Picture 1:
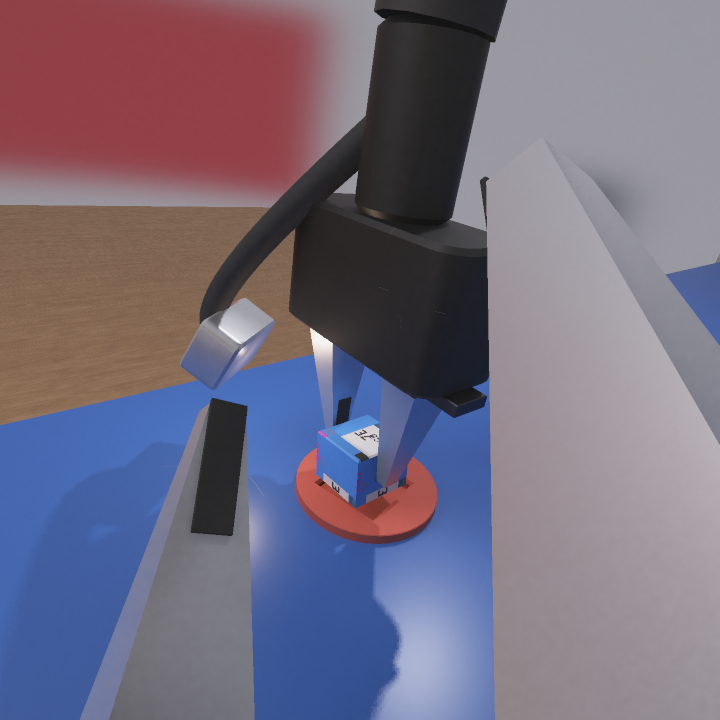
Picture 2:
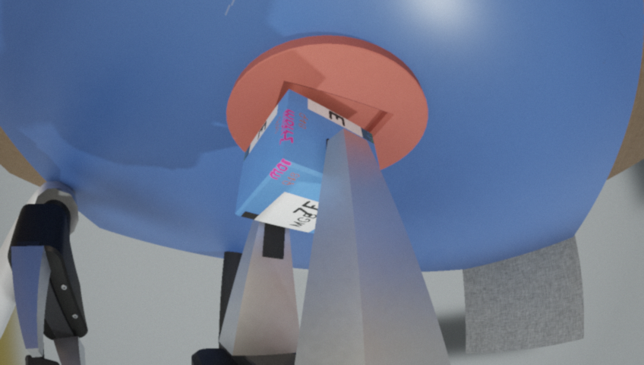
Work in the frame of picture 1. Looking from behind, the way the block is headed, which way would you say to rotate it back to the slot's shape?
Counterclockwise.
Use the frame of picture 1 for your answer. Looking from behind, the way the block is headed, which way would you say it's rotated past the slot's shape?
Clockwise.
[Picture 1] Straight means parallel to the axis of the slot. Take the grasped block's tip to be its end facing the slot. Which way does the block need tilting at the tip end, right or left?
Left
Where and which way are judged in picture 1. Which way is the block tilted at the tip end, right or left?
Right
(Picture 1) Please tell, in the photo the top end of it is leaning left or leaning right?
left
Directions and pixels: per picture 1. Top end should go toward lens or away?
toward
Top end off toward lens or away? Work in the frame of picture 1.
away
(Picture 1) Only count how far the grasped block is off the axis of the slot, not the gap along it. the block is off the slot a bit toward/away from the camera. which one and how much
toward, 5.6 mm
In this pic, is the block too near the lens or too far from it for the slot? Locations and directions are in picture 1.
Too near
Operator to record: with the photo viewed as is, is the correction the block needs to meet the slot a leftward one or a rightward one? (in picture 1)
Rightward
